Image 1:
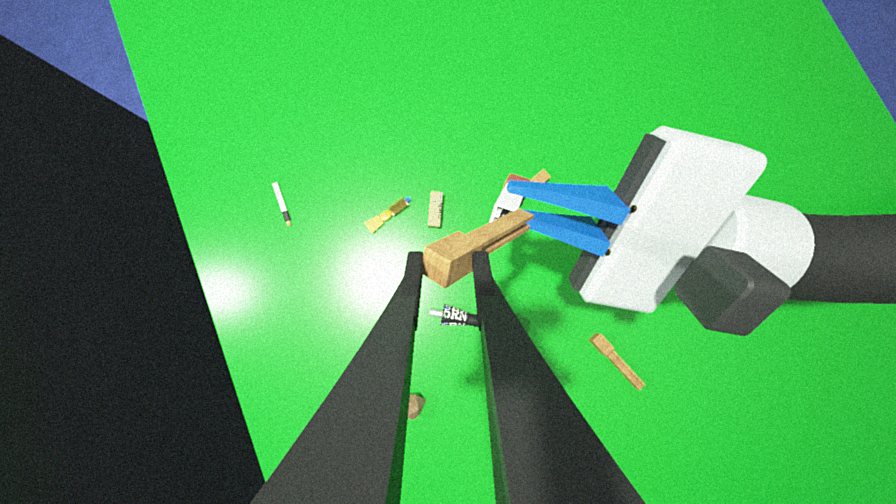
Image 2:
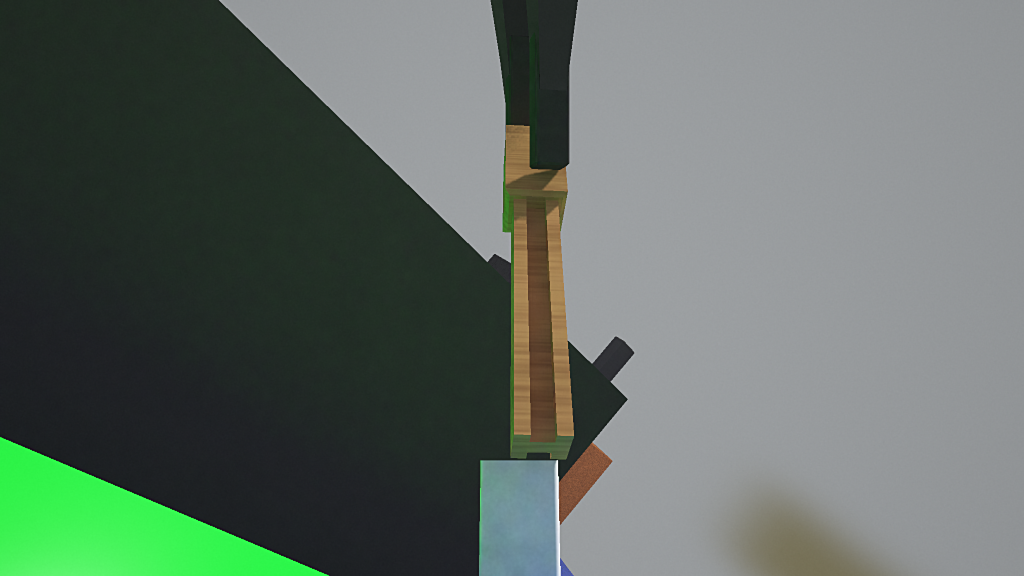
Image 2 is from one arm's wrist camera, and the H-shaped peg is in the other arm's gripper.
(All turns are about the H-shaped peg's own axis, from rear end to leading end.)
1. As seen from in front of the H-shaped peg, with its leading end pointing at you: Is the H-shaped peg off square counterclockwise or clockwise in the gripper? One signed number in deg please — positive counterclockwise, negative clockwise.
11.9
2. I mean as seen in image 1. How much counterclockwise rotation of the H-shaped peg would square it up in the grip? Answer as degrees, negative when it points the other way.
11.9
